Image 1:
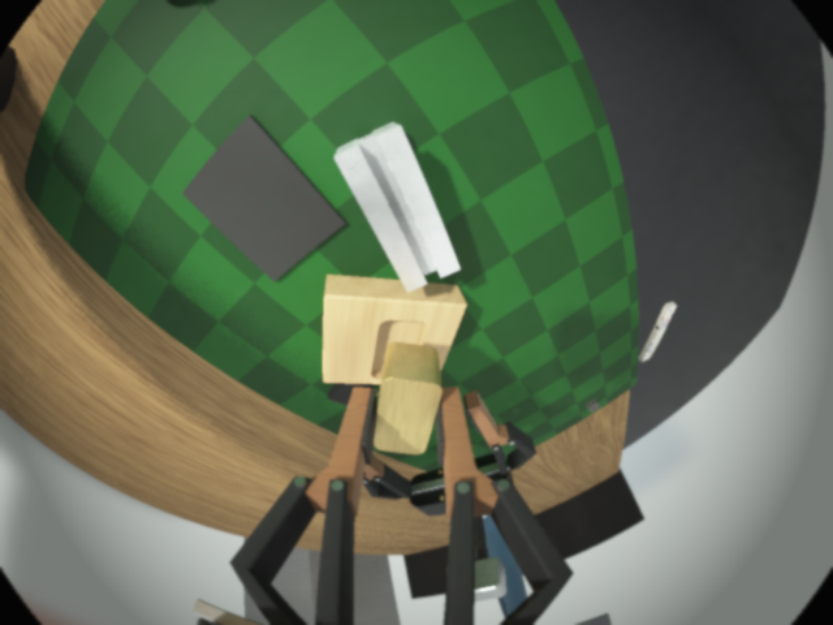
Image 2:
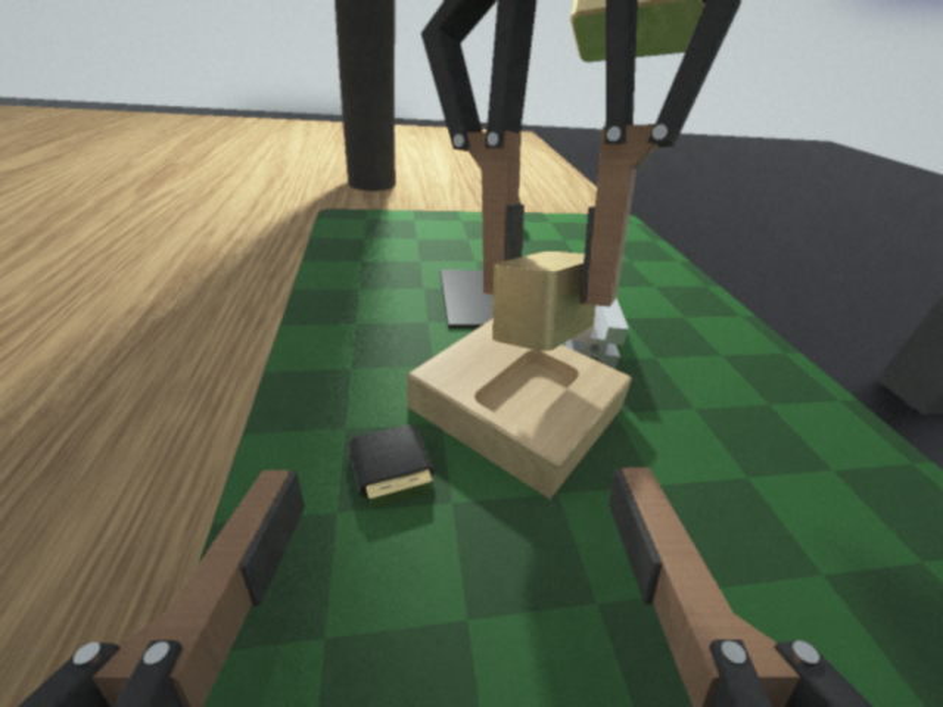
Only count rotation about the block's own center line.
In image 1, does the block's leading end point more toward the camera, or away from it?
Away
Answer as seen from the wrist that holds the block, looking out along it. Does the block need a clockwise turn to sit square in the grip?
No
